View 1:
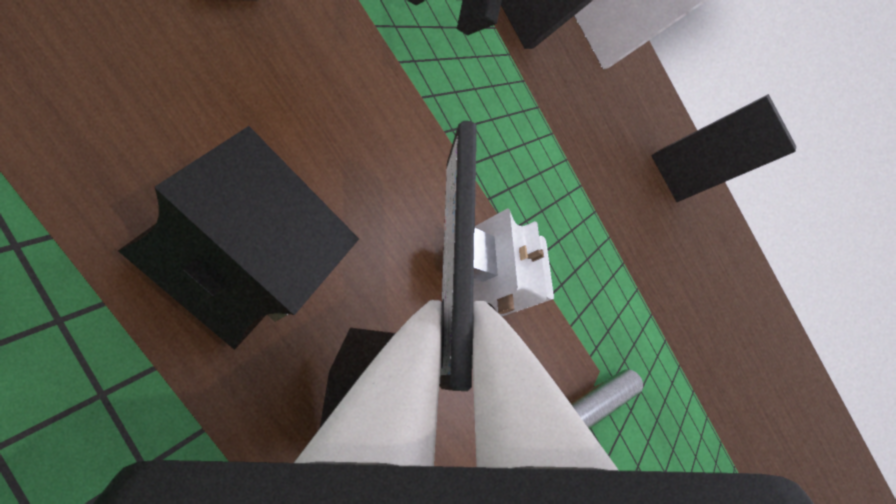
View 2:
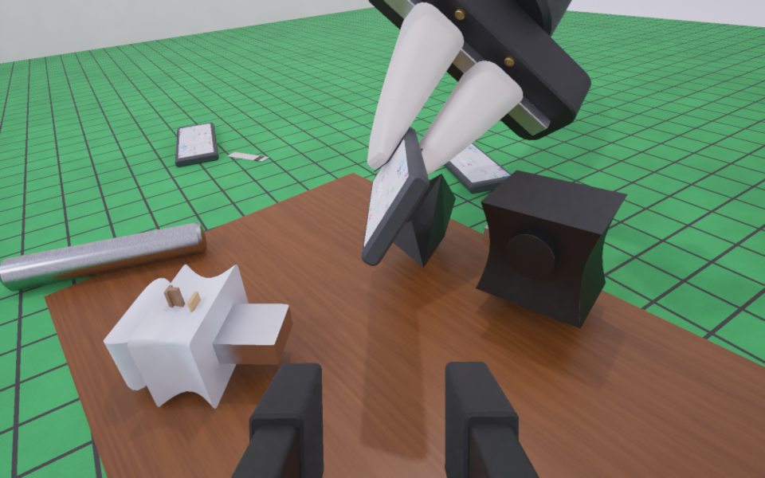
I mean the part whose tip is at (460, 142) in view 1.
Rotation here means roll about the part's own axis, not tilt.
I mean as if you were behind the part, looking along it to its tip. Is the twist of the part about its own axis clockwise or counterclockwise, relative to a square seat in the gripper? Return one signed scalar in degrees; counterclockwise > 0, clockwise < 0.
-9
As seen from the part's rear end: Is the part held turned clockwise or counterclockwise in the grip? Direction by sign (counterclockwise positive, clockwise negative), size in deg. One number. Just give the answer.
-9
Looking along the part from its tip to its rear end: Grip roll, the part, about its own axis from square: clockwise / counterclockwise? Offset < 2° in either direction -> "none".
Counterclockwise
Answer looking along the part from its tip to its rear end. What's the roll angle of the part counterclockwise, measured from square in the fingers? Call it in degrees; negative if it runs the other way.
9
